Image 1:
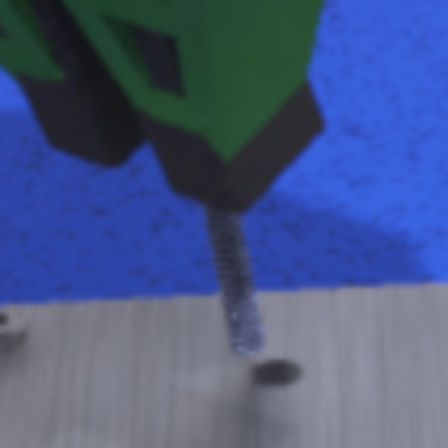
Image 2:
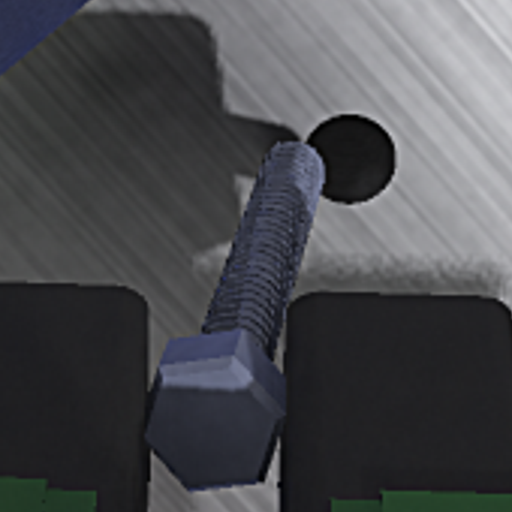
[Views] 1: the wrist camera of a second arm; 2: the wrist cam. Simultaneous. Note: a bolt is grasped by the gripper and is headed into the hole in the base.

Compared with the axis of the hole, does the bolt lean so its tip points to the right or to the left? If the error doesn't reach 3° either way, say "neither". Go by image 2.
Right
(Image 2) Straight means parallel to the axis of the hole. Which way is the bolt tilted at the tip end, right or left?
Right
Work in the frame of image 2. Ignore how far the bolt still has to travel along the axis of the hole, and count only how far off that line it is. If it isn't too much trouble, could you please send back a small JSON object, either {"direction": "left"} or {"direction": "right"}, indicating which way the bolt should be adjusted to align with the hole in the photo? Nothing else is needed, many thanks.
{"direction": "right"}
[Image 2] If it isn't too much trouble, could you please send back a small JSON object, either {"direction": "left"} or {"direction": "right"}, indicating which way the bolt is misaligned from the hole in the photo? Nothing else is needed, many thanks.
{"direction": "left"}
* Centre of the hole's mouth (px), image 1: (275, 373)
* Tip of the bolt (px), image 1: (249, 349)
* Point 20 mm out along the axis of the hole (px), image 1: (258, 146)
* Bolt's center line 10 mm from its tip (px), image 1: (225, 234)
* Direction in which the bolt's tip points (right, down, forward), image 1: [0.12, 0.89, 0.45]
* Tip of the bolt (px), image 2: (293, 169)
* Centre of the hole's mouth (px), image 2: (349, 159)
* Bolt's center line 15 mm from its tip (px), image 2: (246, 315)
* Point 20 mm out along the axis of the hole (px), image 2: (382, 364)
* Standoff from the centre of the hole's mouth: 1.4 mm
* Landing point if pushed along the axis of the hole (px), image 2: (292, 158)
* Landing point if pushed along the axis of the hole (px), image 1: (250, 363)
